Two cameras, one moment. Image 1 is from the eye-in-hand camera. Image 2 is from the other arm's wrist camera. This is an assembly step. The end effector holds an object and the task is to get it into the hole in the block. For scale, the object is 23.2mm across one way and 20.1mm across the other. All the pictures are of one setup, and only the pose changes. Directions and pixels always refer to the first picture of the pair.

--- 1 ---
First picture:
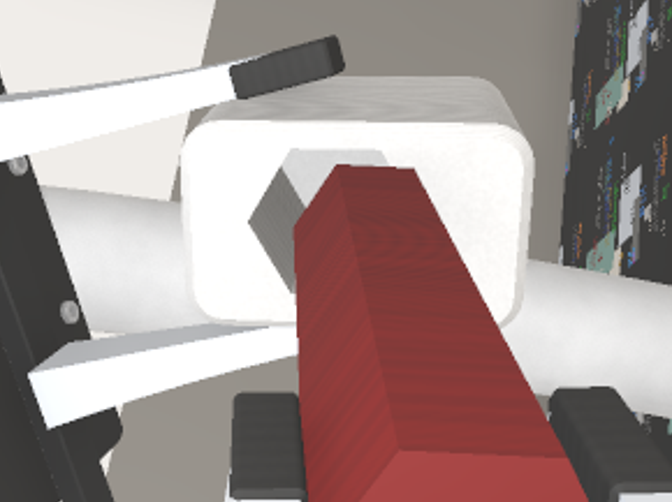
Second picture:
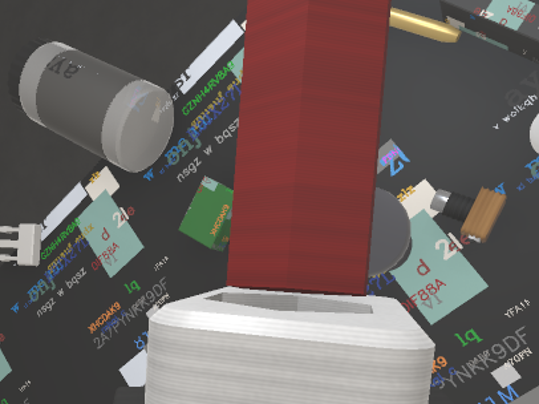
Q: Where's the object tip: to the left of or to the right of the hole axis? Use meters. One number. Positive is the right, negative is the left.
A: 0.0054

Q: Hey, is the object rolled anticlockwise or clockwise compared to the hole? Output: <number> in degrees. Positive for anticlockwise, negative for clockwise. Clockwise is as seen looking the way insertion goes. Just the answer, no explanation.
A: -3

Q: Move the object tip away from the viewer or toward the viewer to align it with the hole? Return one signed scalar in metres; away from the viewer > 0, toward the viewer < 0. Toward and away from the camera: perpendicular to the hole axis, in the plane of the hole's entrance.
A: 0.0000

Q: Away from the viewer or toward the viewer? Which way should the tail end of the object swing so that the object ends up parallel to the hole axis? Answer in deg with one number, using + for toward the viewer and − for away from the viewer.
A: -2
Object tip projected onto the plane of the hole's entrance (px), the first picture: (369, 228)

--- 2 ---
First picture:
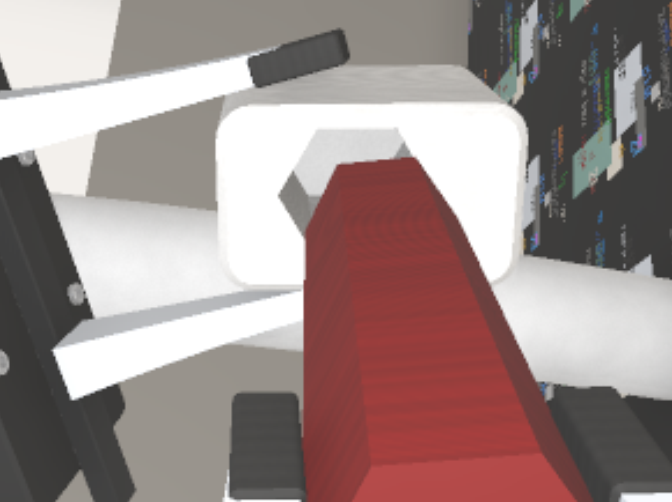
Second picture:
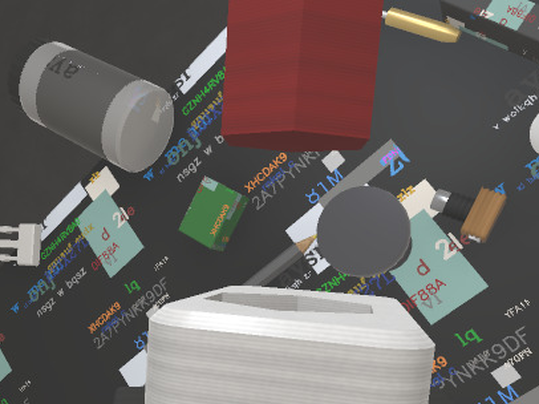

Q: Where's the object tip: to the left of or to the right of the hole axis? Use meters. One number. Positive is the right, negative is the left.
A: 0.0024

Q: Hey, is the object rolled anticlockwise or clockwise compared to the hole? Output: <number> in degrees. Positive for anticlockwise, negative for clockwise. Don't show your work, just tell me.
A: 5

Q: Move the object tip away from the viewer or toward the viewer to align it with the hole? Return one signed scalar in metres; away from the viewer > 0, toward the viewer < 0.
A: 0.0009

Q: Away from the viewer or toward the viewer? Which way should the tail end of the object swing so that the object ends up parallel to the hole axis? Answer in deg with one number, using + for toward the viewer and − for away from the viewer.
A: -1
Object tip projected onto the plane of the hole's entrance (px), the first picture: (367, 185)

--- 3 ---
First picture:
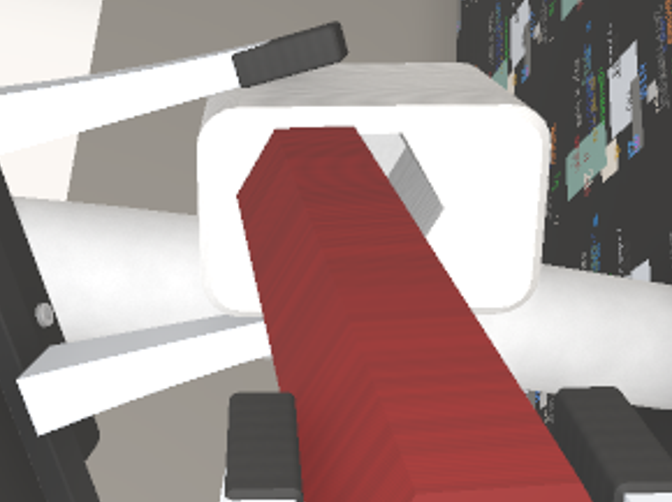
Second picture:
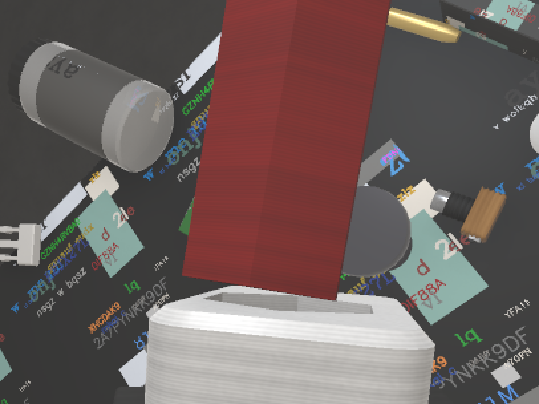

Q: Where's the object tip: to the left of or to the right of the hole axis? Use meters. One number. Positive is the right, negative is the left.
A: -0.0054

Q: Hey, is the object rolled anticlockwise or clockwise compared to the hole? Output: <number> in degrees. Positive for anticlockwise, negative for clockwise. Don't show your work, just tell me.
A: 0

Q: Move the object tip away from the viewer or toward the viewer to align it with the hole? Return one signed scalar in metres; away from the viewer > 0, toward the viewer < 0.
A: 0.0050

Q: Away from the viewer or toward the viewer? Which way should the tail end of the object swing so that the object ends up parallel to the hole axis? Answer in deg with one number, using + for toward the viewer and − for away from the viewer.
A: 6
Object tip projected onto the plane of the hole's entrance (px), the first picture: (313, 188)
